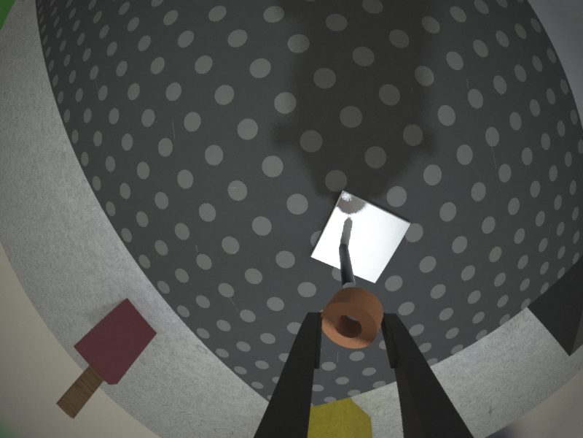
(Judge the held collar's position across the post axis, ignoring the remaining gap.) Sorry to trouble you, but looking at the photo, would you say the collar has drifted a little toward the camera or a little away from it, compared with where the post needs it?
toward

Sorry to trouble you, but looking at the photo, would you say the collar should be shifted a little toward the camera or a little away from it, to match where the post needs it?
away

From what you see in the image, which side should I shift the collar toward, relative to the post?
The left

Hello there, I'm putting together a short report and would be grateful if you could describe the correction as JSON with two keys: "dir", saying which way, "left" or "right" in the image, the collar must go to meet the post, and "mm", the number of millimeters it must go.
{"dir": "left", "mm": 2}

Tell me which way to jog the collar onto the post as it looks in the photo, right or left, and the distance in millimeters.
Left, 2 millimeters

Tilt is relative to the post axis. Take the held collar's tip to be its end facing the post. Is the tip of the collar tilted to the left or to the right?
The tip is tilted to the right.

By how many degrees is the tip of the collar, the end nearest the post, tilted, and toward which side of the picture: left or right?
22° to the right

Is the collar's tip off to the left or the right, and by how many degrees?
The right, 22°
